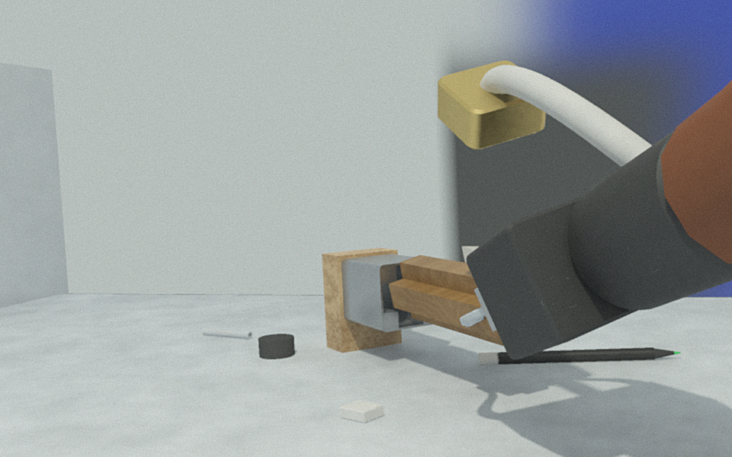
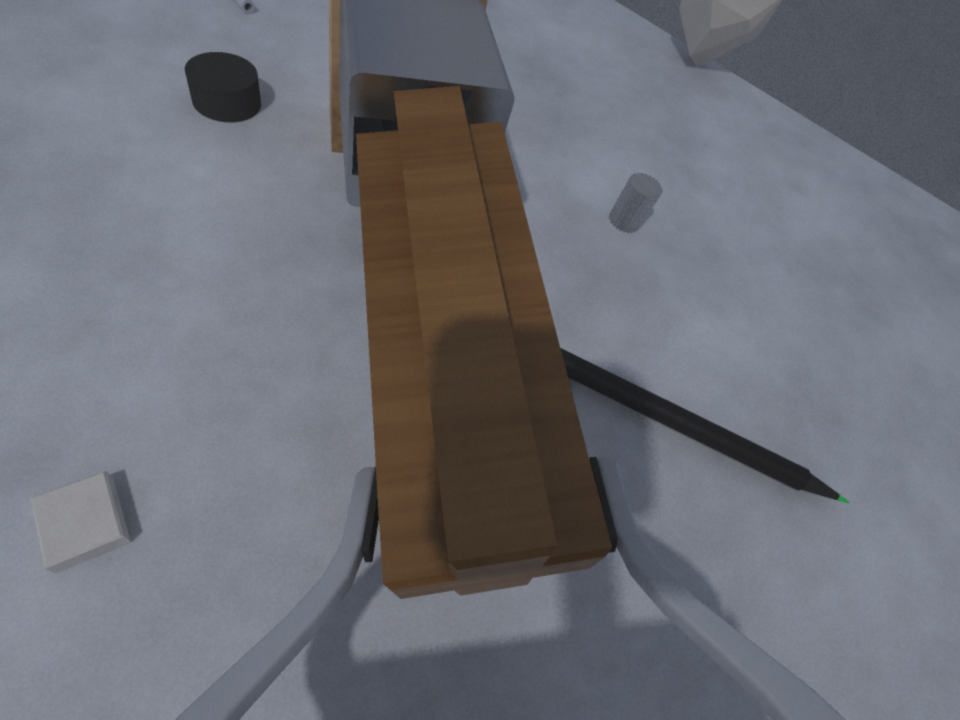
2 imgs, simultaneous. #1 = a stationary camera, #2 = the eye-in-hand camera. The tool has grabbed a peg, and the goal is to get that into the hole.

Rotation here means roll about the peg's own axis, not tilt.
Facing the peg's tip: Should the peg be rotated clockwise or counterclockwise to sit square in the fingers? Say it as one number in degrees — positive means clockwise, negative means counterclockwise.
2
